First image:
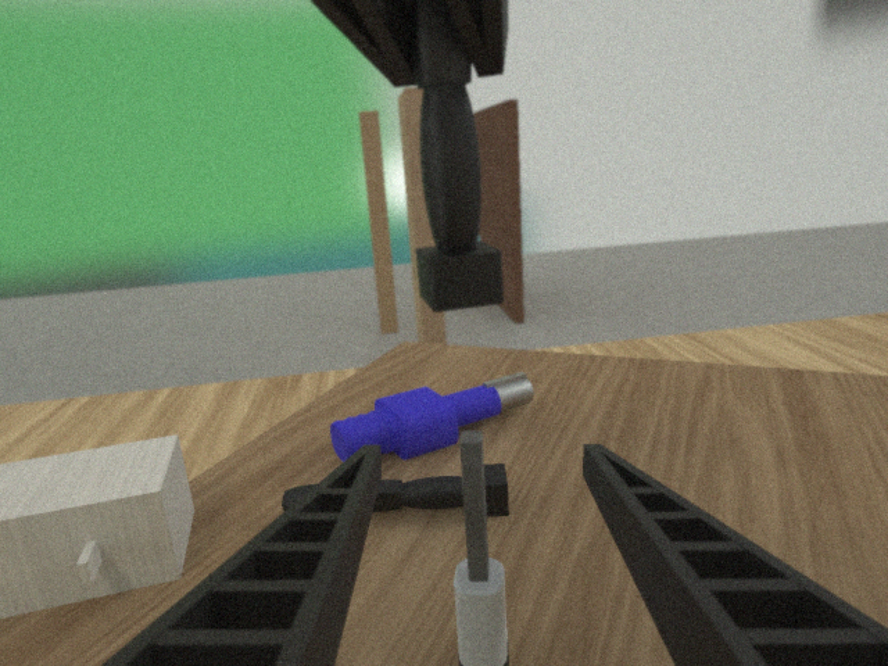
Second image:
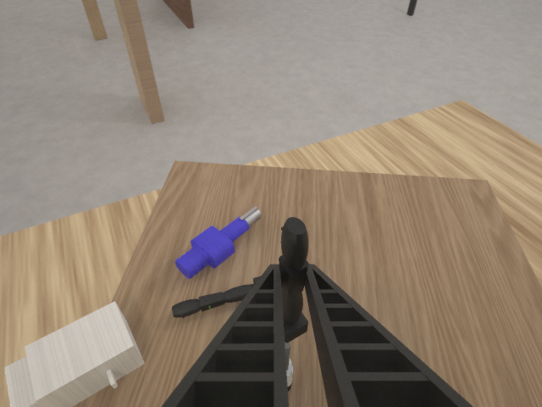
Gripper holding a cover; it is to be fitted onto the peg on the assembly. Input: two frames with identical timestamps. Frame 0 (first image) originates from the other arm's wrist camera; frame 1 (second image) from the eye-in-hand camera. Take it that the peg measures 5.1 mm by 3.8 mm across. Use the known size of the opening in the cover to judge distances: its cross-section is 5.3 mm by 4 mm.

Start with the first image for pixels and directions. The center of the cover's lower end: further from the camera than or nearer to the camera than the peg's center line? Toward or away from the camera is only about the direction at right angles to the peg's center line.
Nearer
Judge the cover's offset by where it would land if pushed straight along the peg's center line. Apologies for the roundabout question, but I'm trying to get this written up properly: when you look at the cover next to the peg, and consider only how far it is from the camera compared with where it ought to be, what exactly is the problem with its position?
It's too close to the camera
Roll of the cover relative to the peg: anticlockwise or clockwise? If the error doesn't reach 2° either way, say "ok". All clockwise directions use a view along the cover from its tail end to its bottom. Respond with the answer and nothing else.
Anticlockwise
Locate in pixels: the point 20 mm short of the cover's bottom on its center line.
(450, 173)
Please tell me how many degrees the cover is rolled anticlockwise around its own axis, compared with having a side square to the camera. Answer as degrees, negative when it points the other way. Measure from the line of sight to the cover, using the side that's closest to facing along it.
12
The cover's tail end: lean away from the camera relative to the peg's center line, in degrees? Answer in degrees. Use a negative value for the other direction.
0
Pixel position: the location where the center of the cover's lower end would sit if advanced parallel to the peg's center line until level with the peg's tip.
(468, 445)
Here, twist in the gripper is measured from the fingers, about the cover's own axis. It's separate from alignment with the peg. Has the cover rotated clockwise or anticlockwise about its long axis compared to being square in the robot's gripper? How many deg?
30° anticlockwise
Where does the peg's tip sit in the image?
(471, 437)
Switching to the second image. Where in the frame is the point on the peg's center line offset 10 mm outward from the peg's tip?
(286, 335)
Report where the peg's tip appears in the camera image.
(286, 343)
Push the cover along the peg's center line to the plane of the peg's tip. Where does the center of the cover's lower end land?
(287, 350)
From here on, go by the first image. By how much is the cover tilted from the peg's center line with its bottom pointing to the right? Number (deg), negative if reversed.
1
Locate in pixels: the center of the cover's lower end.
(460, 299)
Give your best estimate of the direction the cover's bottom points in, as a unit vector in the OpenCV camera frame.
[0.08, 0.95, 0.30]
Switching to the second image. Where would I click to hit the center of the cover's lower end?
(289, 325)
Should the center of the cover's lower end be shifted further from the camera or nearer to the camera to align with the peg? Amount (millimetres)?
3.1 mm further
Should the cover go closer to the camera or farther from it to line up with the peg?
Farther
